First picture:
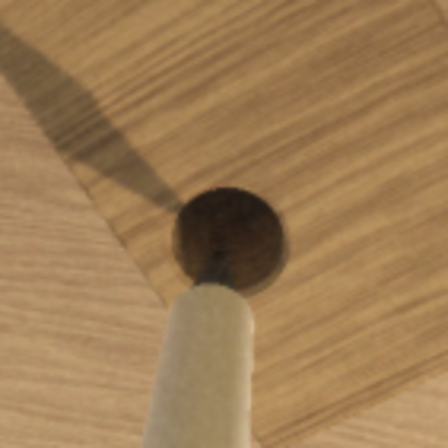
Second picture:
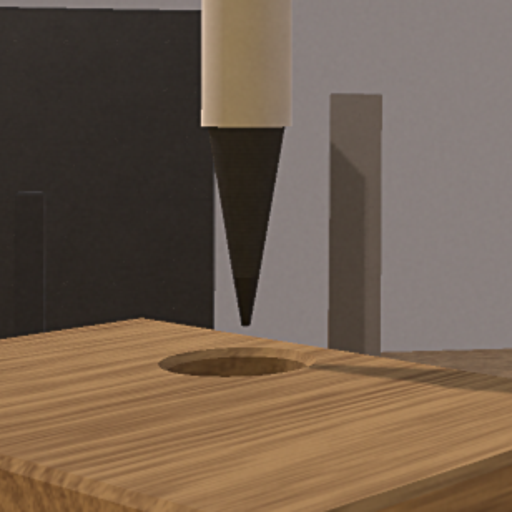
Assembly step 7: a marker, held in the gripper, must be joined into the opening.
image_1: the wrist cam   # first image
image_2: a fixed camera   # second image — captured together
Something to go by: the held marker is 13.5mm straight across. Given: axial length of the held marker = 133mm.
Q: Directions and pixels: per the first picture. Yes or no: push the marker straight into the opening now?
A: Yes. It's lined up and straight, so guide it straight in.
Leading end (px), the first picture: (219, 253)
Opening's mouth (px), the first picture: (227, 243)
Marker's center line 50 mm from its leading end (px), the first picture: (202, 382)
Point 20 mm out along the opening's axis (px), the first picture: (222, 284)
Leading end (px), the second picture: (245, 325)
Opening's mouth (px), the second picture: (238, 361)
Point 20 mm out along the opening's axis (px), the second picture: (238, 230)
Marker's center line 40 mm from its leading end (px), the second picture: (247, 63)
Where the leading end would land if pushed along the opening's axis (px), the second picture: (245, 360)
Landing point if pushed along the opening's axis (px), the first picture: (220, 243)
